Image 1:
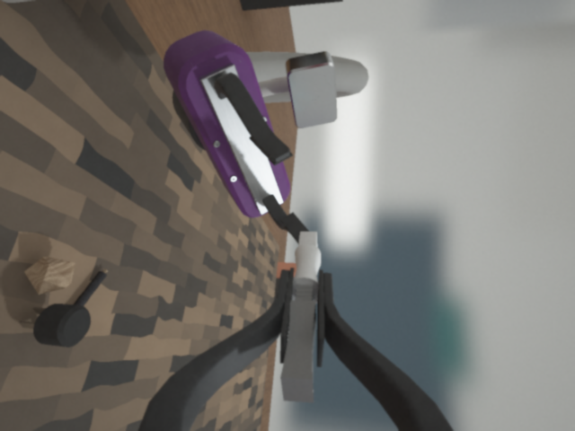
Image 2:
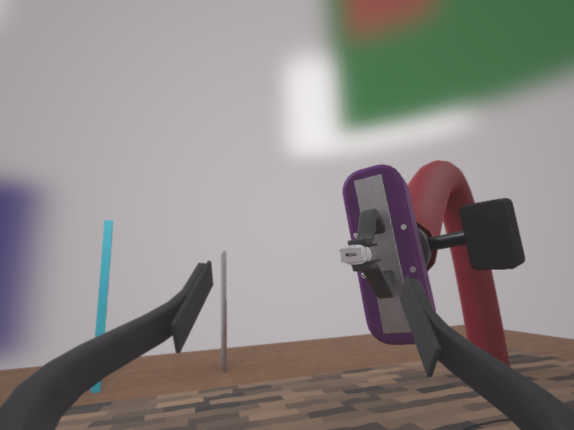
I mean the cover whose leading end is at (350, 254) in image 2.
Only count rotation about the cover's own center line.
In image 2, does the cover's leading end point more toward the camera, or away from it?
toward
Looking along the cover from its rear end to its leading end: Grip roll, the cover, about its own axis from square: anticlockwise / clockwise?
anticlockwise
